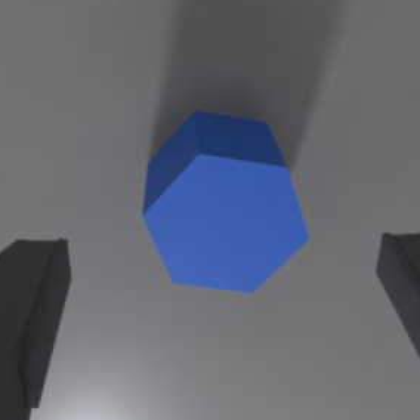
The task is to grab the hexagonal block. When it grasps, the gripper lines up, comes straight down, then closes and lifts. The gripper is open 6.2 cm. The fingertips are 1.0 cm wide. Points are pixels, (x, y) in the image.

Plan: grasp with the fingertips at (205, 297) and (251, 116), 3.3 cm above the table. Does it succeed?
Yes.
